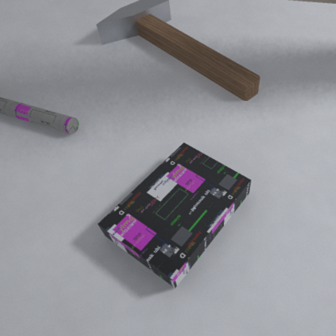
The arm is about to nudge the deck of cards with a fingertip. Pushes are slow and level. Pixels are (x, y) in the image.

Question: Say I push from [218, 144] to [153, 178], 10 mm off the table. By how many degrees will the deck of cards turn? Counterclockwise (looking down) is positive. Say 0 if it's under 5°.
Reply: 31

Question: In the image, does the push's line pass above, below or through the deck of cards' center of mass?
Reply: Above it

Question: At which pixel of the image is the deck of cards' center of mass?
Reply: [180, 207]
